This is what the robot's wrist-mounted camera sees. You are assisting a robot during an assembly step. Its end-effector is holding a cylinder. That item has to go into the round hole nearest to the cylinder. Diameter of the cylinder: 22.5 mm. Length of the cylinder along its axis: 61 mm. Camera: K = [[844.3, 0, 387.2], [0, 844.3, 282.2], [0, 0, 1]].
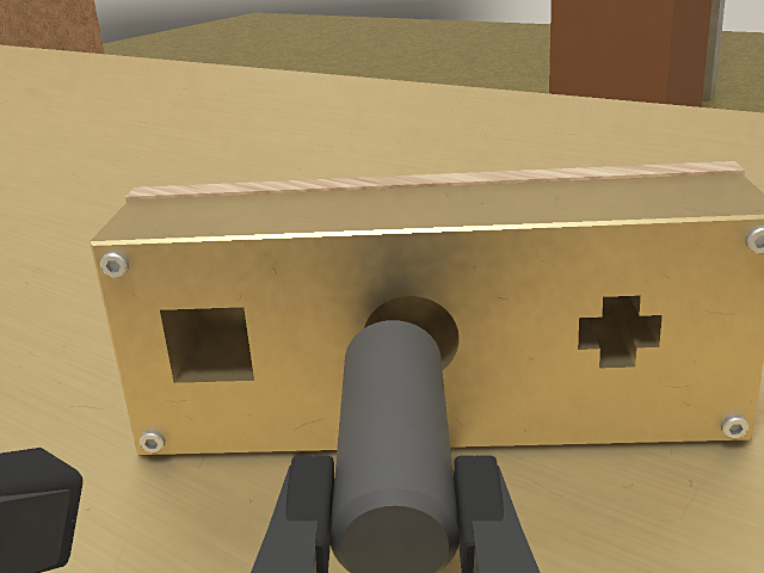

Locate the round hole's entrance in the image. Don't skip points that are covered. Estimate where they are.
x=410, y=339

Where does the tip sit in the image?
x=392, y=357

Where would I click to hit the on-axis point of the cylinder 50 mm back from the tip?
x=394, y=504

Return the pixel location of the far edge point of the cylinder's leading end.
x=391, y=390

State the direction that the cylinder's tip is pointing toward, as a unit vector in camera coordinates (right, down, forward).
[0.00, -0.46, 0.89]

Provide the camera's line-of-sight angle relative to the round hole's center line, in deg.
29°

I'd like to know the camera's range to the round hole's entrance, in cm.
20.7 cm

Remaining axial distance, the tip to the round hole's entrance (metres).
0.009 m

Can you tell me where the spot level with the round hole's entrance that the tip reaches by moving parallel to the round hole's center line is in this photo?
x=394, y=338

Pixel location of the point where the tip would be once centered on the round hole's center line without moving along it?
x=410, y=358

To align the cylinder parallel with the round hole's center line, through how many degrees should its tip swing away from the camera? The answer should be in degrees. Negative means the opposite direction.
2

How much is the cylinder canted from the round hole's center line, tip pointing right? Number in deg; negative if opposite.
-2
